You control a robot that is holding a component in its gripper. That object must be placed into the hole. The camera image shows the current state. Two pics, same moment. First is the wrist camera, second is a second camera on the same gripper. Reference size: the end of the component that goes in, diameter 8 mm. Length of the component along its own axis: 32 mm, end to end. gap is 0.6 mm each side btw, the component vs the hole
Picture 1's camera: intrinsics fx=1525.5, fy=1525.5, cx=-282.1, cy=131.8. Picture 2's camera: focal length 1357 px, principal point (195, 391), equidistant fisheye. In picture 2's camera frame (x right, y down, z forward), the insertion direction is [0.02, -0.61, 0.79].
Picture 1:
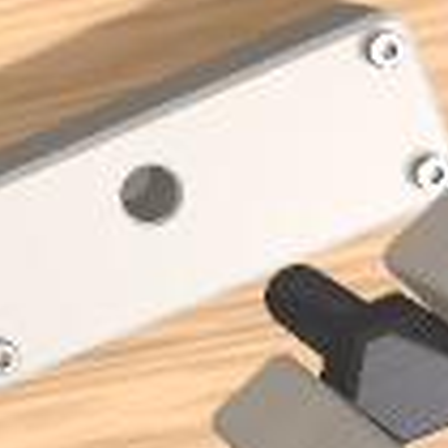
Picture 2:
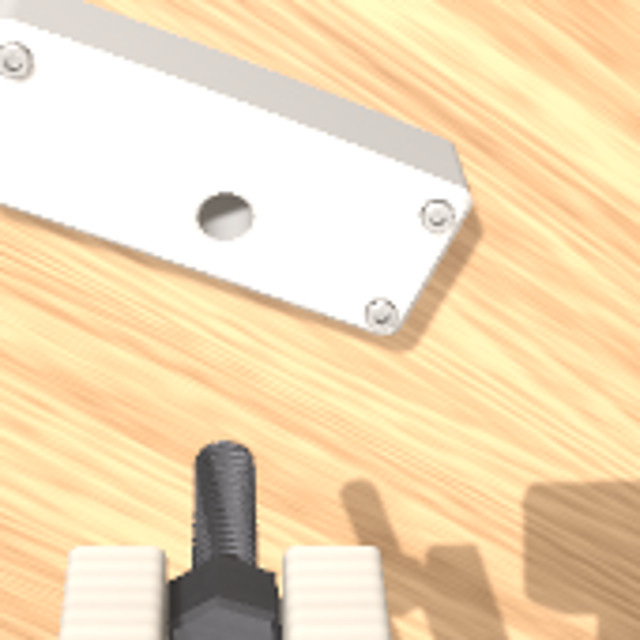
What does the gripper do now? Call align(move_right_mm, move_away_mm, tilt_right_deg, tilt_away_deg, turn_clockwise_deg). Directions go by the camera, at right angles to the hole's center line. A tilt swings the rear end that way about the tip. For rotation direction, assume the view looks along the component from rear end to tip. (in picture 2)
align(0.1, 0.0, 0, 0, 0)
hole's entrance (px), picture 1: (150, 194)
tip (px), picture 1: (296, 295)
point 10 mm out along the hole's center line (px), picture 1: (168, 207)
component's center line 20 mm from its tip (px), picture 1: (367, 345)
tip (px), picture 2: (224, 462)
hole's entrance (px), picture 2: (225, 220)
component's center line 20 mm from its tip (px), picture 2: (225, 572)
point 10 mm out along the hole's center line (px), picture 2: (225, 251)
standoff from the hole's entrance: 61.6 mm
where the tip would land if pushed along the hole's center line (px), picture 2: (225, 220)
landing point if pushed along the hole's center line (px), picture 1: (150, 193)
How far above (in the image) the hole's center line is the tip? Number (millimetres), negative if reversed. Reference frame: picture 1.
0.1
